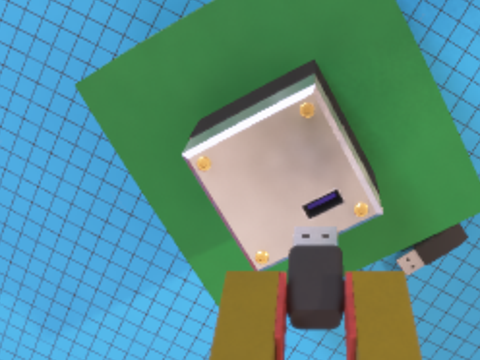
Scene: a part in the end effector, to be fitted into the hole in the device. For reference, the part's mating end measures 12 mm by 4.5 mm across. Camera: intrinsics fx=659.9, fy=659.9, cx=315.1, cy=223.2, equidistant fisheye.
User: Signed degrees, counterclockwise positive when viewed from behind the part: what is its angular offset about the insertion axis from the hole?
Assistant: -28
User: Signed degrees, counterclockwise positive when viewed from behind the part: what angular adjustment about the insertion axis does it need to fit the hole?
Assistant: +28
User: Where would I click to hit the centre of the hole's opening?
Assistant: [323, 204]
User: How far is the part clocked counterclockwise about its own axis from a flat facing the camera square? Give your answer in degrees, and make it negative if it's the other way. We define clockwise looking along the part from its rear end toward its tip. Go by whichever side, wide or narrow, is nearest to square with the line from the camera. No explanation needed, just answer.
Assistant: 0
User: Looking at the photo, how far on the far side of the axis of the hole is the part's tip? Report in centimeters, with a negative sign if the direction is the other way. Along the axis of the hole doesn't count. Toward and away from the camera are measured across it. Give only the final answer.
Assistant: -0.17
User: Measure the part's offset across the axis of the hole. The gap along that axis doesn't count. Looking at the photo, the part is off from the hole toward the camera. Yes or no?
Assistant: Yes
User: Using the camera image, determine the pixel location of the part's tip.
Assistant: [315, 232]
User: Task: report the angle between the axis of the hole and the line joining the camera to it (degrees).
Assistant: 23°
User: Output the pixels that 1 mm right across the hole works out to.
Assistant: 3.2
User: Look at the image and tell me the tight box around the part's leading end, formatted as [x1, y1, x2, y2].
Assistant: [294, 225, 337, 239]
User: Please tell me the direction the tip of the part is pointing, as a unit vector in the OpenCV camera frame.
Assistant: [0.00, -0.49, 0.87]
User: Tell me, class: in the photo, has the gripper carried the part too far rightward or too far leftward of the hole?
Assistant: It has carried it too far leftward.
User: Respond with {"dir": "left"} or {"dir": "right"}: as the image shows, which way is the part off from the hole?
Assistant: {"dir": "left"}
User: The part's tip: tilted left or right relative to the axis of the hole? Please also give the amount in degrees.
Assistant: right, 1°
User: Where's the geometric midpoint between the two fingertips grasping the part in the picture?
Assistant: [315, 292]
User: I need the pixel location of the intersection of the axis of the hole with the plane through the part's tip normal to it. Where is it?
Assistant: [324, 237]
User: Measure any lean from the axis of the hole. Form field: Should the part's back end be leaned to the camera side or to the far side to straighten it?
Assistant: The back end should be leaned 5° to the camera side.
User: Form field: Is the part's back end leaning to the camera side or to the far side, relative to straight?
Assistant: The back end leans 5° to the far side.
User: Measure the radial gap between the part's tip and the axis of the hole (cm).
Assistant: 0.30 cm
